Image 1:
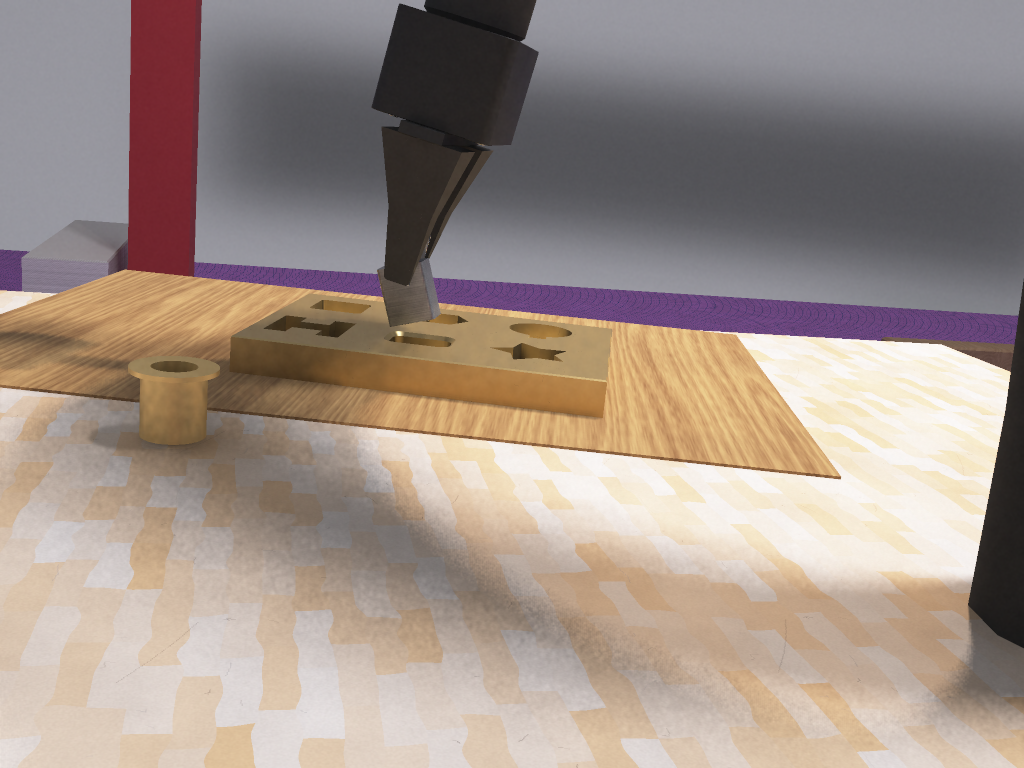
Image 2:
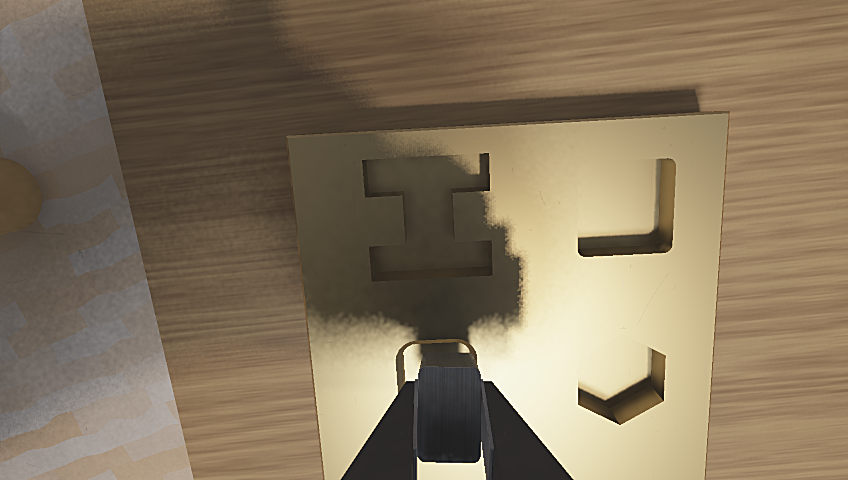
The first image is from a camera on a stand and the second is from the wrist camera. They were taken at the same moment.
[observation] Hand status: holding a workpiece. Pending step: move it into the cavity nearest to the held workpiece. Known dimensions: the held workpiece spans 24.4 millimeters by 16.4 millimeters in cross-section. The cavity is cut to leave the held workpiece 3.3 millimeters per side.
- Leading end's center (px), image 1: [415, 320]
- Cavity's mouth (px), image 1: [420, 339]
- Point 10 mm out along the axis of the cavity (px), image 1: [421, 320]
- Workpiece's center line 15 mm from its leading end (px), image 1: [409, 291]
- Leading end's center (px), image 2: [447, 391]
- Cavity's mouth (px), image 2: [438, 388]
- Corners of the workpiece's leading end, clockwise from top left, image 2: [422, 351], [473, 352], [473, 431], [421, 430]
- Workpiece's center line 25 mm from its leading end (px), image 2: [449, 410]
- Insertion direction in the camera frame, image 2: [0.01, -0.22, 0.98]
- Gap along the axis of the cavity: 8.9 mm
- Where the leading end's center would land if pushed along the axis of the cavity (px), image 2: [446, 378]
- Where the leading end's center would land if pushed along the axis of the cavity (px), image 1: [414, 337]

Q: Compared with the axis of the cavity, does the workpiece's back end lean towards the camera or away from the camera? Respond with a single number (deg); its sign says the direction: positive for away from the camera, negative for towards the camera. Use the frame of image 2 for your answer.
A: -17

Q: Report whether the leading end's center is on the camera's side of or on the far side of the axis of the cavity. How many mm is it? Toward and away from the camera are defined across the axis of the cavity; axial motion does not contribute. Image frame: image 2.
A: Camera's side, 3.7 mm

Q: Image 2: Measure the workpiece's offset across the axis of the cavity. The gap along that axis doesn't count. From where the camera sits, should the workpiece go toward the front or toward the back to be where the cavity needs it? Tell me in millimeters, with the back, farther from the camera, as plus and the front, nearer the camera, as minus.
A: +3.7 mm

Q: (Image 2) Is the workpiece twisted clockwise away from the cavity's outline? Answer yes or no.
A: Yes

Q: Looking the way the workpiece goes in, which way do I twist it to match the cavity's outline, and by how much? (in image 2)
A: Counterclockwise, 3°
